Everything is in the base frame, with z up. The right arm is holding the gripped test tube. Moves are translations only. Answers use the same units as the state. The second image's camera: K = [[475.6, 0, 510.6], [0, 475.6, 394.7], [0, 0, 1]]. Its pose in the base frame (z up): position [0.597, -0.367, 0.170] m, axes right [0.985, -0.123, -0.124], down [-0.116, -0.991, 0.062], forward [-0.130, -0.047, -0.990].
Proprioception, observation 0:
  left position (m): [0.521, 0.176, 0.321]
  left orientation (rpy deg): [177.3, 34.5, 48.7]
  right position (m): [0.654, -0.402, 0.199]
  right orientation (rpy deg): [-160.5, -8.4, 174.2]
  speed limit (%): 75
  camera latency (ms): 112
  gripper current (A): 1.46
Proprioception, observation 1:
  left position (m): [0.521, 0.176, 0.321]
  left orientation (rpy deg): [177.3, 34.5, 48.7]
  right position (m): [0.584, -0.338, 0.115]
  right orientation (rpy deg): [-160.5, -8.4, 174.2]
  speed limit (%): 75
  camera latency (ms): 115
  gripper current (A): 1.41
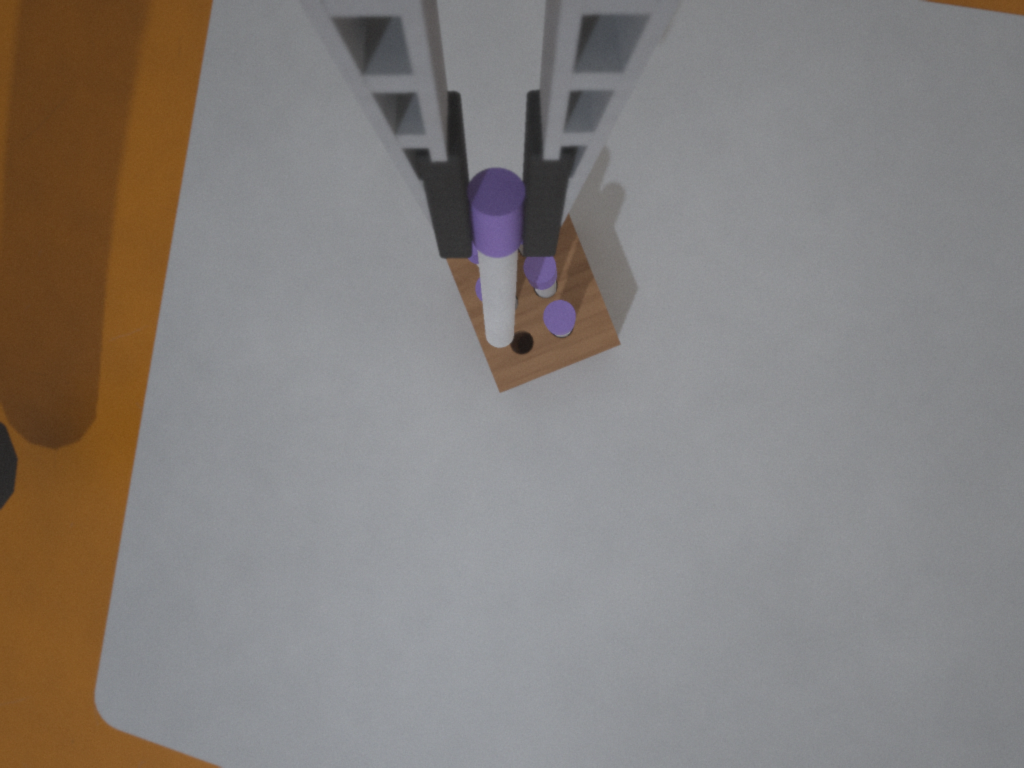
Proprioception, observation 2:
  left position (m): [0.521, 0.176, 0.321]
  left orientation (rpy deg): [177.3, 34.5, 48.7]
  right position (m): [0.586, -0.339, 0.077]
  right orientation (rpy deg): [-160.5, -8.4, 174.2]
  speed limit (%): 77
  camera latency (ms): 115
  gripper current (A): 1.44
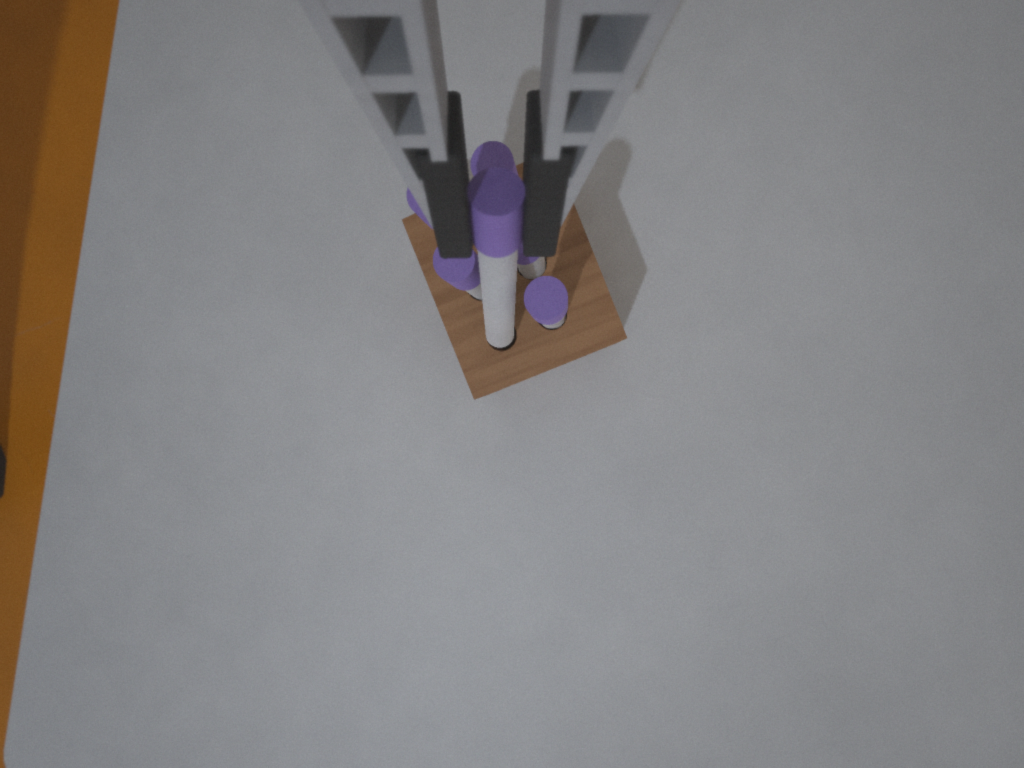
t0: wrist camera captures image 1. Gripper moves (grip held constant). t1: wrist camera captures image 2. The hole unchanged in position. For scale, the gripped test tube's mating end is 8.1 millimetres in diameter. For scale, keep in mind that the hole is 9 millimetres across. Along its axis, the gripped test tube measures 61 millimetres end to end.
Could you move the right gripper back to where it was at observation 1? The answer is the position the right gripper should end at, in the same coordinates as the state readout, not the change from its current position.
[0.584, -0.338, 0.115]
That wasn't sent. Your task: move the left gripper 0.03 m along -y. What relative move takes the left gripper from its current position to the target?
[0.000, -0.030, 0.000]
